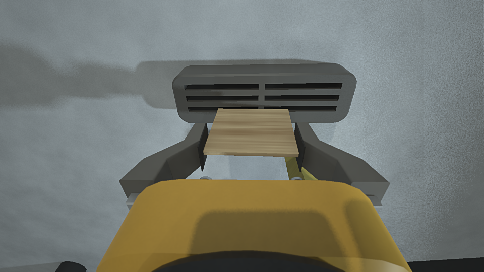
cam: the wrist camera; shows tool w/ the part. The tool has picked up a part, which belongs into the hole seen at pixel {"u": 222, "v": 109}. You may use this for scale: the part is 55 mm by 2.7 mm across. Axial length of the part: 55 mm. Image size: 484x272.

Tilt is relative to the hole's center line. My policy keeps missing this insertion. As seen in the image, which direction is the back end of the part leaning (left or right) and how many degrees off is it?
Left, 1.9 degrees
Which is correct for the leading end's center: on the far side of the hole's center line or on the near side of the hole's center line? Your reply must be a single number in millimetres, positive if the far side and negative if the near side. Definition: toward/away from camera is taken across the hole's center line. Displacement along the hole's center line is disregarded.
-4
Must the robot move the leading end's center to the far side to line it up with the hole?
yes
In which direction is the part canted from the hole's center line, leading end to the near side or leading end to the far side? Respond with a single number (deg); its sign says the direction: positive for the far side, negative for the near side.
-1.0
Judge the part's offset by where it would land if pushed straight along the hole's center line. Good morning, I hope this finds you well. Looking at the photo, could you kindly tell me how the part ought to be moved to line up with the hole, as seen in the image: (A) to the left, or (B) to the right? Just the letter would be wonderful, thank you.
A
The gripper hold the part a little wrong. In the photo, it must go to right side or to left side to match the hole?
Left side
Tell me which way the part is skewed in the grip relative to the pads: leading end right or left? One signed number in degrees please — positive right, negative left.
2.0
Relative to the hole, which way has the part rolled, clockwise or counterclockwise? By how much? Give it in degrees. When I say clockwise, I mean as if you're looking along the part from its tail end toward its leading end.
0.0 degrees
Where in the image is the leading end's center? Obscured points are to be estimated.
[252, 110]
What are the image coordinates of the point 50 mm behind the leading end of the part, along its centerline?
[250, 149]
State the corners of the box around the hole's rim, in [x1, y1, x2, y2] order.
[187, 106, 258, 112]
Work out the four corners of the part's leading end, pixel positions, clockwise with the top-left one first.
[218, 108], [288, 109], [287, 112], [218, 111]
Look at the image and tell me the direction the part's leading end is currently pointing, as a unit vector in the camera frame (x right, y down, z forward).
[0.07, -0.57, 0.82]
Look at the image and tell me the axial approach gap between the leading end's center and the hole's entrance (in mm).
3 mm
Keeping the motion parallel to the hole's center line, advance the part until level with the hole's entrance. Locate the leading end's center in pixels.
[252, 108]
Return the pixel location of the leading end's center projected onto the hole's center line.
[222, 111]
